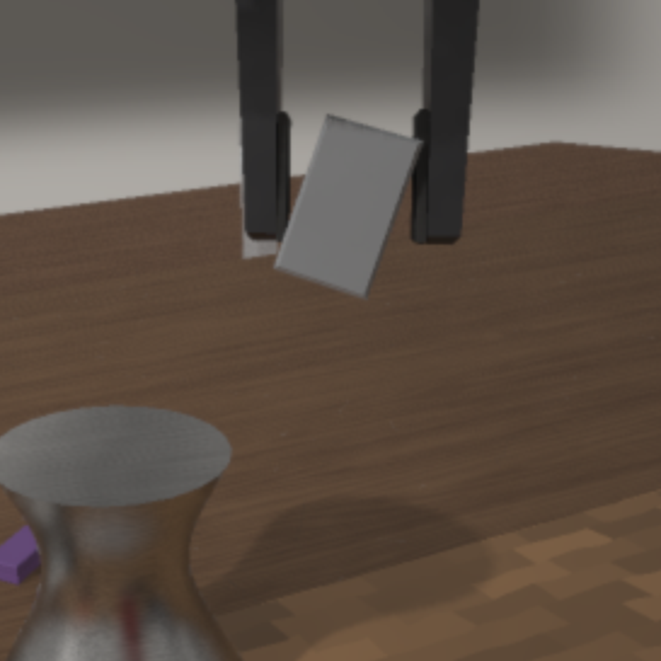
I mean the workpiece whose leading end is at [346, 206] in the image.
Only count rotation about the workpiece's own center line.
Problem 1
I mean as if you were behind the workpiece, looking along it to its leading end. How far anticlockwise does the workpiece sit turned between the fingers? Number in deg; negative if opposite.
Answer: 18

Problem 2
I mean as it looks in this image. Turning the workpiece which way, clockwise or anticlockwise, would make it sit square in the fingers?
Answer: Anticlockwise

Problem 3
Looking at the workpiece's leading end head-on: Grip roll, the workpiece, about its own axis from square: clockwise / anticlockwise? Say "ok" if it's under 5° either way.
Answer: Clockwise
